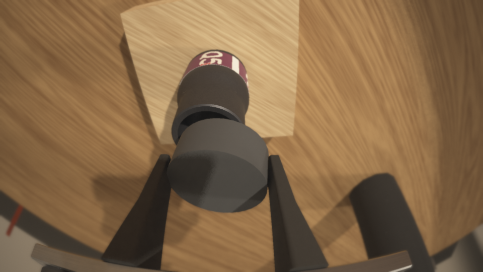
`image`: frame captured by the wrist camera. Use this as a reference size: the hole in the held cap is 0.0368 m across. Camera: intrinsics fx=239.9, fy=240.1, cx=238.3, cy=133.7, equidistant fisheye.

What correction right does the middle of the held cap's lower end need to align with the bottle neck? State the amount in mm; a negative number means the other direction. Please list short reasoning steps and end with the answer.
Leading end at (222, 154), bottle neck at (208, 136)
Gap along the axis ≈ 9.7 mm
Pushed straight on, it lands at (223, 140)
Its miss has a component of 15.8 px right
Scale that way ≈ 2.12 px/mm
Offset = 15.8 / 2.12 = 7.5 mm
Final answer: -7.5
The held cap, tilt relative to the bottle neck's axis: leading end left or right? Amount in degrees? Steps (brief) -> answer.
Leading end at (222, 154)
10 mm back along its center line: (219, 171)
If it were straight, that would be at (222, 171)
The difference has a component of 3.0 px left
At about 2.42 px/mm, that's 3.0 / 2.42 = 1.2 mm
Its rear end leans asin(1.2 / 10) = 7° that way, so its leading end points right
Final answer: 7° right
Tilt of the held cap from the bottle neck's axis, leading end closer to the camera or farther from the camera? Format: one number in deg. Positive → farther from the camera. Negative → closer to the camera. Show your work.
If it were straight, the held cap would be seen about 45° from end-on
It's seen about 47° from end-on
Its rear end leans 47 - 45 = 2° farther from the camera, so its leading end points closer to the camera
Final answer: -2
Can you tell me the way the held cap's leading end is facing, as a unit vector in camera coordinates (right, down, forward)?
[0.11, -0.65, 0.75]
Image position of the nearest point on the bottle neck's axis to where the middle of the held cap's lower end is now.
(206, 151)
